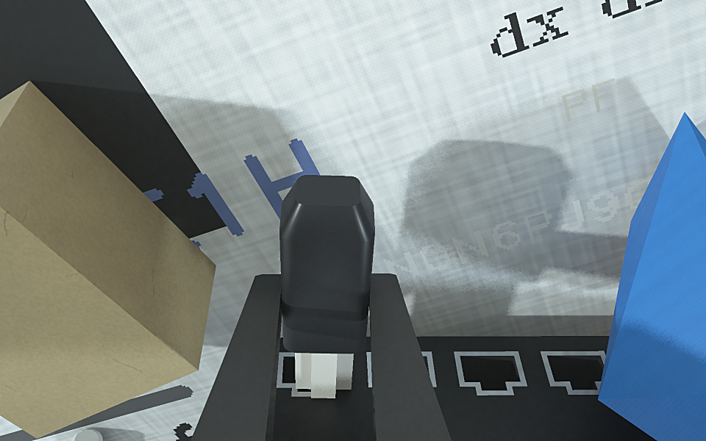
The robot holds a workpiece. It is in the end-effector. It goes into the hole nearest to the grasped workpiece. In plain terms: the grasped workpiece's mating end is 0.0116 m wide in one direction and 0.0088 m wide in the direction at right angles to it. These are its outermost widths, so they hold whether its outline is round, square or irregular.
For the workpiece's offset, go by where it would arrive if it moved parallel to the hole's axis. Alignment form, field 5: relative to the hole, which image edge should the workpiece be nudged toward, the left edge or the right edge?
Left edge

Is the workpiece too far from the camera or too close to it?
Too close to the camera, by 2 mm.

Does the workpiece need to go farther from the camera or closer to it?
Farther from the camera, by 2 mm.

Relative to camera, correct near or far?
Far
